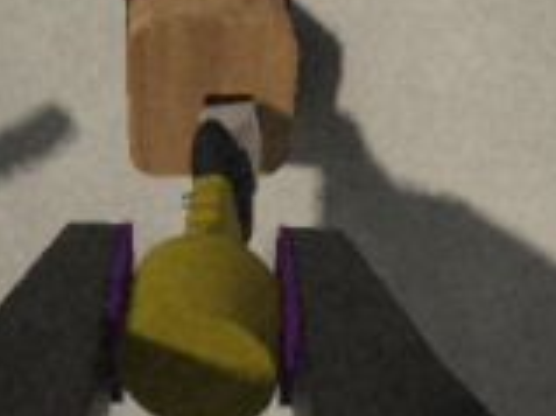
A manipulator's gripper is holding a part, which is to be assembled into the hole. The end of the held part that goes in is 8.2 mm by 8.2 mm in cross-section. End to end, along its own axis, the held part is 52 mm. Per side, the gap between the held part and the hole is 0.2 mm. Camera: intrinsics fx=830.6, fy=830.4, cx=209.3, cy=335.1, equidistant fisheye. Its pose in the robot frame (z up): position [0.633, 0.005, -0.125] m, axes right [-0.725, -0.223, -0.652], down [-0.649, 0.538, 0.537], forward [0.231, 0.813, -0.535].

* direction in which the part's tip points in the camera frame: [0.10, -0.72, 0.69]
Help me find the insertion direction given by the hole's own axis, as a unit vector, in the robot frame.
[0.66, 0.18, -0.73]
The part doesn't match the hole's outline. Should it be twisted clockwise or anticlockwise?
clockwise
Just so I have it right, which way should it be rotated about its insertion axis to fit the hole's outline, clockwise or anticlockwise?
Clockwise
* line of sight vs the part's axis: 32°
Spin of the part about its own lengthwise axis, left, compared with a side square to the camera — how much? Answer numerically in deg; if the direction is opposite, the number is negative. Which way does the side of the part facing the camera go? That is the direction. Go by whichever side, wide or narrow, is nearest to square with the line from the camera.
18
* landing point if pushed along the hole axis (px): (231, 118)
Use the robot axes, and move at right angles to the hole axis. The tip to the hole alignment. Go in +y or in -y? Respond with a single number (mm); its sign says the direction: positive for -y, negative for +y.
0.0
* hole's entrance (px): (231, 118)
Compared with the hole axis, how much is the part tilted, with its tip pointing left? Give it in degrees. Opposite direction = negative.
-8
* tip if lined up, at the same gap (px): (232, 125)
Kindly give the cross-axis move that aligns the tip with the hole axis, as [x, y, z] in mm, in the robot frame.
[0.0, 0.0, 0.0]
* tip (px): (232, 125)
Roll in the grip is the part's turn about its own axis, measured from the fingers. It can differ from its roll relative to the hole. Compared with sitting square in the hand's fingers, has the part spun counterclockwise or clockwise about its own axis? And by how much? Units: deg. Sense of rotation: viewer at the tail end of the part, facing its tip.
counterclockwise, 13°
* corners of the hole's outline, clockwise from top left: (205, 95), (260, 95), (257, 141), (204, 141)
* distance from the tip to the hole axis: 0.1 mm
